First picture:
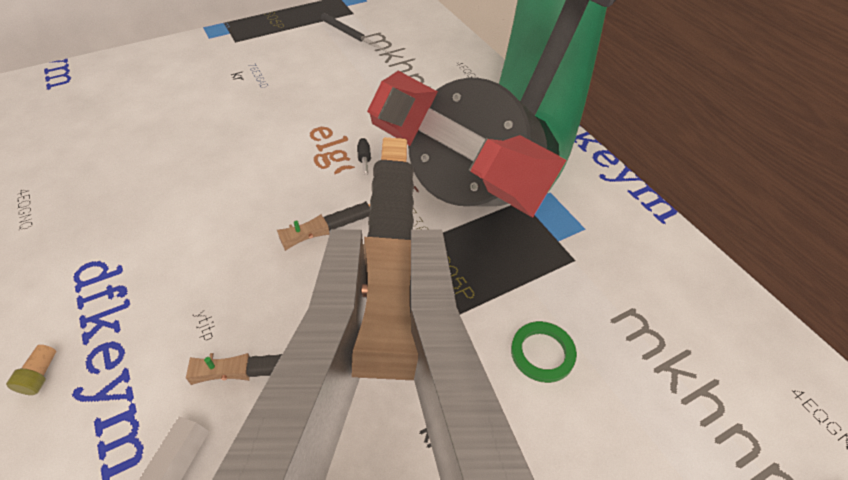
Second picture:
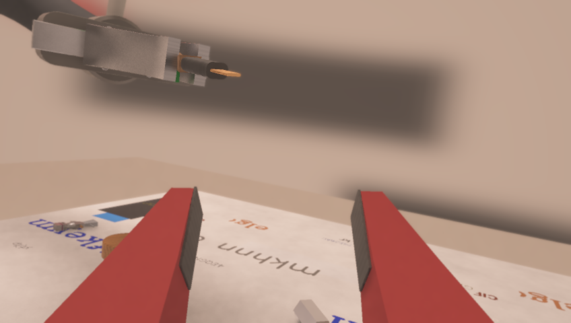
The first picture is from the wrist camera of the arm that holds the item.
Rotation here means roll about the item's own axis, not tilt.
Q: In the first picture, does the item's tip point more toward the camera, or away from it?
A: Away
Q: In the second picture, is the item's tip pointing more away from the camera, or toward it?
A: Toward
